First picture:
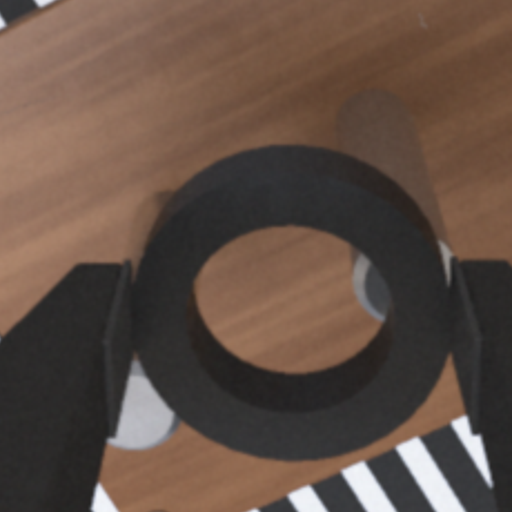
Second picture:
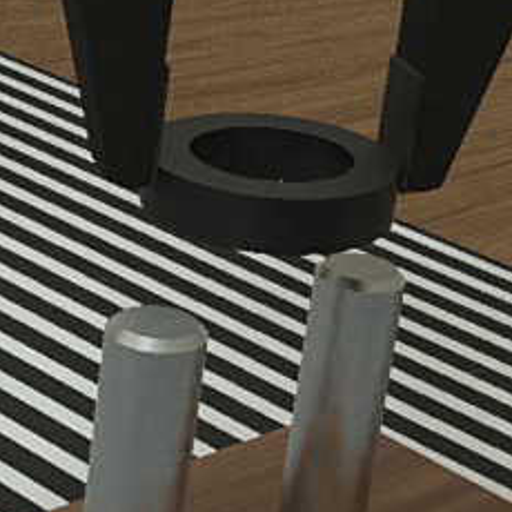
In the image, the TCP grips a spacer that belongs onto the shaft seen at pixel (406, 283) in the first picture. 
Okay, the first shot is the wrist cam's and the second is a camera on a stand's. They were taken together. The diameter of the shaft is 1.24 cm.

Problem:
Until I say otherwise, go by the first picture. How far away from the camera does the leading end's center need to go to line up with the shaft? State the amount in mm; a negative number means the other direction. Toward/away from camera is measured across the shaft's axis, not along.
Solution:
5.0
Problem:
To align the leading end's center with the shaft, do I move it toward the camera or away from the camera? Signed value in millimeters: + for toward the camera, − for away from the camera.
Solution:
-5.0
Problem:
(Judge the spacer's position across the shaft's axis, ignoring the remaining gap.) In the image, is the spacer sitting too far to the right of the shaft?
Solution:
No
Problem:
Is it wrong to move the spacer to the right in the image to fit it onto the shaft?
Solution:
No
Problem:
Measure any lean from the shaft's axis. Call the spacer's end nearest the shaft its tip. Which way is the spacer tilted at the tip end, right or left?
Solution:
Right
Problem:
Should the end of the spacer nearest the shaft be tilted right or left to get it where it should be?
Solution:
left
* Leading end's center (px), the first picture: (292,285)
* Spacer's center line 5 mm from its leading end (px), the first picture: (291,308)
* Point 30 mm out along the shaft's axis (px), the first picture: (439,443)
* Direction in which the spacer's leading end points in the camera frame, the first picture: [0.06, -0.26, 0.96]
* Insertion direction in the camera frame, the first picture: [0.02, -0.26, 0.96]
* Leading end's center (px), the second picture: (266,207)
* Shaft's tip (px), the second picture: (361,266)
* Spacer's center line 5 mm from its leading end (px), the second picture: (270,172)
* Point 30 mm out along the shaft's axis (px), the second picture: (396,53)
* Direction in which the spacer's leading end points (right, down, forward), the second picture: [-0.12, 0.94, 0.32]
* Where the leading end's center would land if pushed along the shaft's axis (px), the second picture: (260,256)
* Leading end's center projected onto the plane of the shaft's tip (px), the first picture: (291,256)
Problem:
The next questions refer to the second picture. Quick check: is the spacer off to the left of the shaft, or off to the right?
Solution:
It's off to the left.
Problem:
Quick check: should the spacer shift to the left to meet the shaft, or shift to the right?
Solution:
It should shift to the right.
